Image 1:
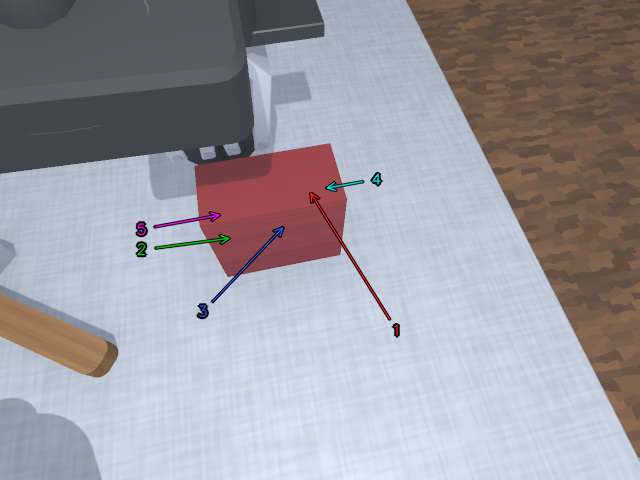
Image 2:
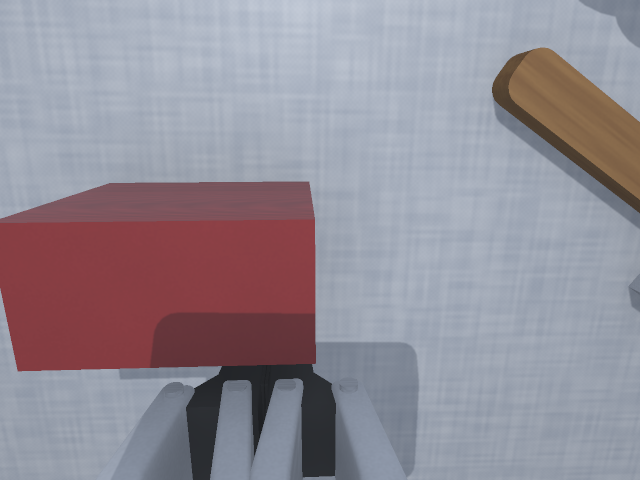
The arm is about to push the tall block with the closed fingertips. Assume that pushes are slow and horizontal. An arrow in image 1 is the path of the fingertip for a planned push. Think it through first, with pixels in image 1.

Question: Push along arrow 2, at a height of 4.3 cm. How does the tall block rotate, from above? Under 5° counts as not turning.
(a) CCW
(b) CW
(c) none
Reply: Center of mass: (275, 215)
Path: (155, 248) to (228, 238)
Looking along the push, its line passes 1.8 cm right of the center of mass.
Pushing on the right turns it counterclockwise.
Answer: a
